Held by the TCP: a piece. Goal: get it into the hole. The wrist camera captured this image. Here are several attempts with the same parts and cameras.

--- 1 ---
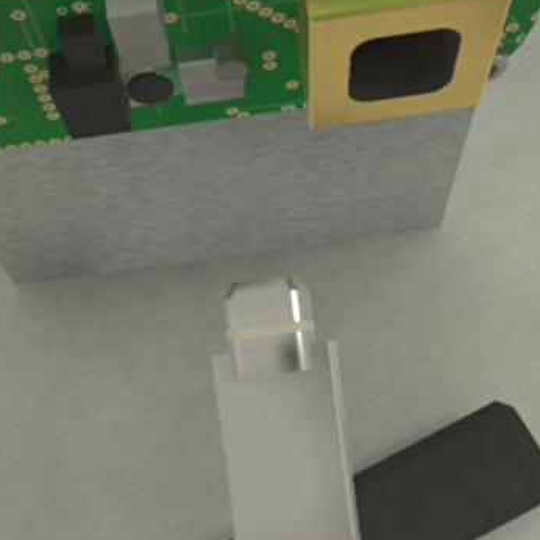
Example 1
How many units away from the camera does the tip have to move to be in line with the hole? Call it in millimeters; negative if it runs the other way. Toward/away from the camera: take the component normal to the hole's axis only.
-21

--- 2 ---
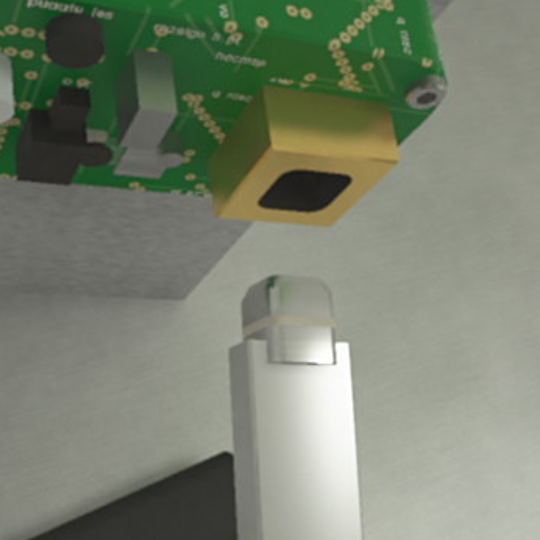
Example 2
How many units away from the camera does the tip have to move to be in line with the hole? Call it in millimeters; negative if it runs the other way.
+4

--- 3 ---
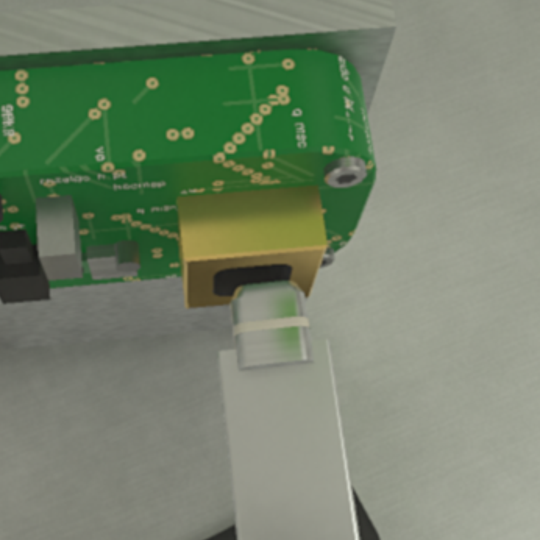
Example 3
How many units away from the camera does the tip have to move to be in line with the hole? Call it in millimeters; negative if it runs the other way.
+6
